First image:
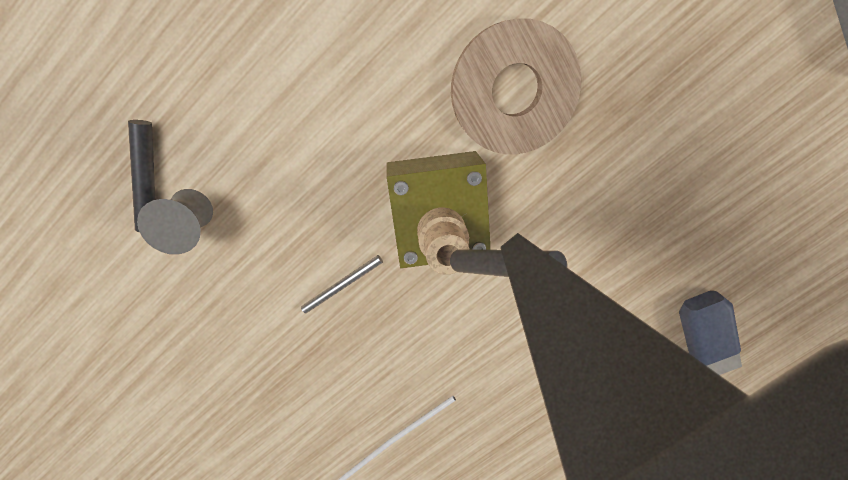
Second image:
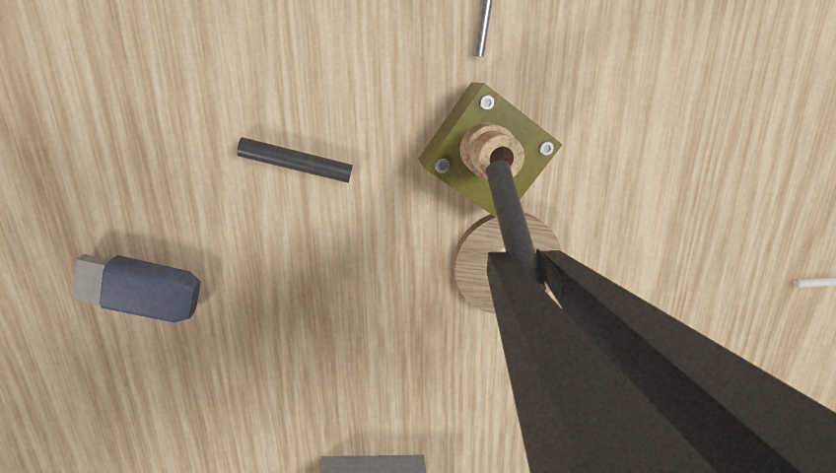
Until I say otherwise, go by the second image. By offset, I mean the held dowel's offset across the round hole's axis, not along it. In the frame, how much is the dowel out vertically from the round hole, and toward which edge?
2.9 mm, toward the bottom edge

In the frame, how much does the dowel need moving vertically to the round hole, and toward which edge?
2.9 mm, toward the top edge

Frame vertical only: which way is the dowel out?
Toward the bottom

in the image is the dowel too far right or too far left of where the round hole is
too far left

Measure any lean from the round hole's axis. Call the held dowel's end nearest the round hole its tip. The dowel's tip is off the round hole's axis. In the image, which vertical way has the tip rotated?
Up

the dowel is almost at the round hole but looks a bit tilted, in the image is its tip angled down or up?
its tip is angled up.

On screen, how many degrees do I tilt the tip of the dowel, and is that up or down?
34°, down
